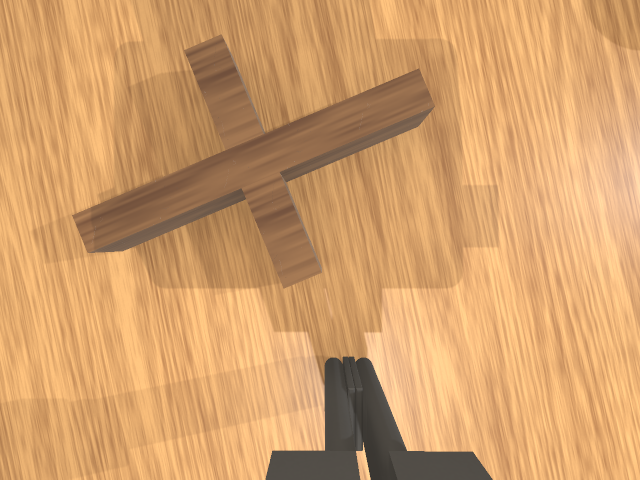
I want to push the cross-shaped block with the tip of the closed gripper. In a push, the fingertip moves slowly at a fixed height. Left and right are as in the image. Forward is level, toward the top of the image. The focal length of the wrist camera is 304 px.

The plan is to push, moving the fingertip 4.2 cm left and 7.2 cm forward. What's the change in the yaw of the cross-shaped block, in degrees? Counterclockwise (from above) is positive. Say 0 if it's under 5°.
-22
